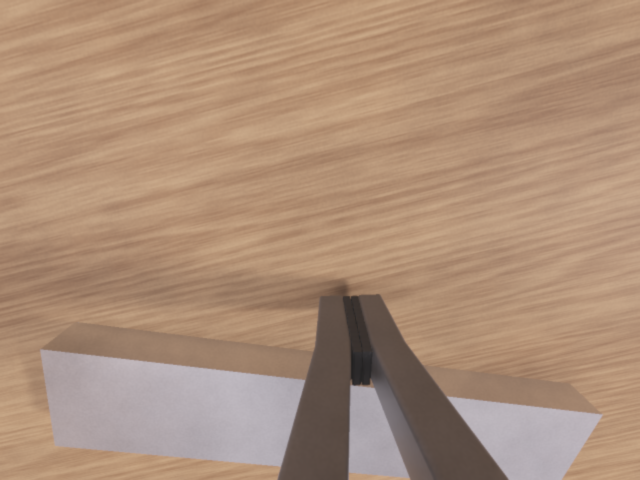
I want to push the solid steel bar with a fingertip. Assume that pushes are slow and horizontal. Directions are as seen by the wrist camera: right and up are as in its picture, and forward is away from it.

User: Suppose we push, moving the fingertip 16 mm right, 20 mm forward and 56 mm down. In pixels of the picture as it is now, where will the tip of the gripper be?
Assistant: (382, 432)

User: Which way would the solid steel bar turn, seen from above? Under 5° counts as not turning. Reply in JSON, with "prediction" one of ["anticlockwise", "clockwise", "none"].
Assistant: {"prediction": "clockwise"}
